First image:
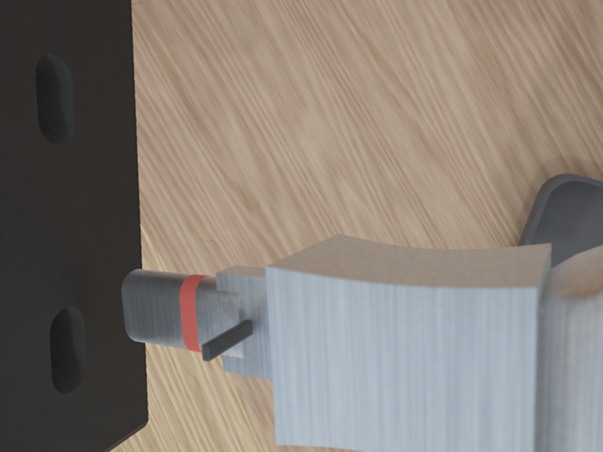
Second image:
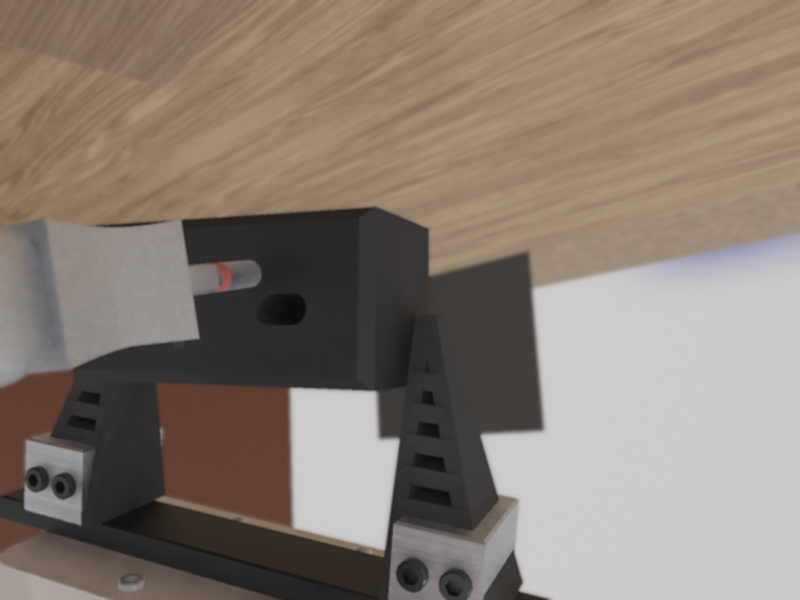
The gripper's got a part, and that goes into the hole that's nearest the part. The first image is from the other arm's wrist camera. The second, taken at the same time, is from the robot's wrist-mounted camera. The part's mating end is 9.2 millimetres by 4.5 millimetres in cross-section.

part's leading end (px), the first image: [136, 304]
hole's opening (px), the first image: [68, 350]
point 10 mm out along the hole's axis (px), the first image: [139, 356]
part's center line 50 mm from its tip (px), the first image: [583, 365]
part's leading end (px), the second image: [239, 275]
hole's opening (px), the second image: [280, 308]
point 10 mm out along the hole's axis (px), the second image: [247, 306]
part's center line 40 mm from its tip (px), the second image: [49, 297]
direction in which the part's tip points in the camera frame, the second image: [0.36, -0.10, 0.93]
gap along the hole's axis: 6 mm
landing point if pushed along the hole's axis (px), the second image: [258, 277]
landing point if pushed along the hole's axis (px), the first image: [98, 302]

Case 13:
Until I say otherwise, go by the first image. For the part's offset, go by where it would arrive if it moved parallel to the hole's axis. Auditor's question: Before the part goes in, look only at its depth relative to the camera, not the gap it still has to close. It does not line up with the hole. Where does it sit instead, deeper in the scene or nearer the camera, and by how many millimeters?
Deeper in the scene, 4 mm

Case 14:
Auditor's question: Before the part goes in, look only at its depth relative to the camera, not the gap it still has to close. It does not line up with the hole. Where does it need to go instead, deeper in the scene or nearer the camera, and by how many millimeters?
Nearer the camera, 4 mm

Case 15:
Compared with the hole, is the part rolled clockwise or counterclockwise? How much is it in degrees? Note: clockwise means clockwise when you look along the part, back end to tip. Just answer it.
counterclockwise, 6 deg

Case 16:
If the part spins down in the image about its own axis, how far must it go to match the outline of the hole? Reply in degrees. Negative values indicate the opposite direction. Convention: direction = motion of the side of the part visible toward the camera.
-6

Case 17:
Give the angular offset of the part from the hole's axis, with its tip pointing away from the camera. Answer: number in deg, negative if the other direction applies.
8

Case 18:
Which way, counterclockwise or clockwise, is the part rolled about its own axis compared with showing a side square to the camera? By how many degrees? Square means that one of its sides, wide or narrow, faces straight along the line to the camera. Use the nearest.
counterclockwise, 23 deg

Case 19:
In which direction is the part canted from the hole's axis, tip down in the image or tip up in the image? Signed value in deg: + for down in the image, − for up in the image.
-4

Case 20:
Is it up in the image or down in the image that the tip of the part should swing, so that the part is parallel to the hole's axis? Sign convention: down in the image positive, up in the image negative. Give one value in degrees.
4

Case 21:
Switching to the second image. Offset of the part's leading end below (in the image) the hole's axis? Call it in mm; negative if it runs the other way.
-5

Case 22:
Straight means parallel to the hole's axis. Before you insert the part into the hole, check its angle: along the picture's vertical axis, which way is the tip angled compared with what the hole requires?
Up
